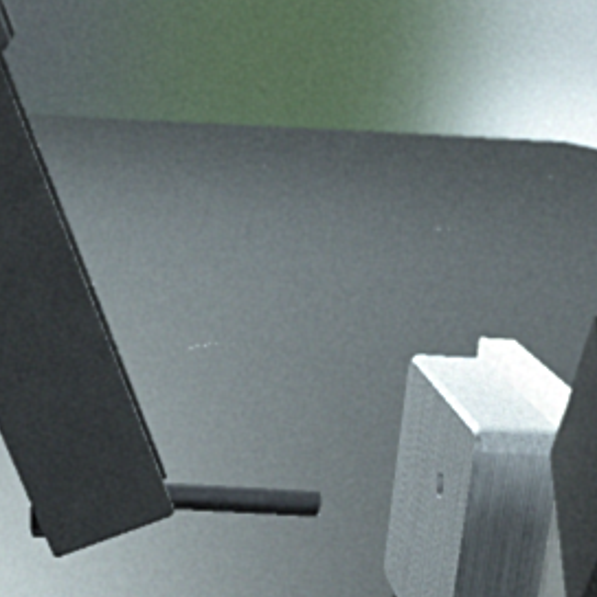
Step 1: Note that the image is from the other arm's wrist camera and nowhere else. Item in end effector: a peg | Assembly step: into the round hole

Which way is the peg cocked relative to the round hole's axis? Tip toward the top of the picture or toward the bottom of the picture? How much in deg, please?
down, 1°
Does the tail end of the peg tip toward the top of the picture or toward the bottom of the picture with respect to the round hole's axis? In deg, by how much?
up, 1°
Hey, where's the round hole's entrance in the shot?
(439, 484)
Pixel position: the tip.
(319, 504)
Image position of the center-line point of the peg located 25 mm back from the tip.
(190, 497)
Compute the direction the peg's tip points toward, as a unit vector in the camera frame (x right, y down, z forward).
[0.99, 0.05, 0.11]
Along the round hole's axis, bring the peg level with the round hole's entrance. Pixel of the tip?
(436, 509)
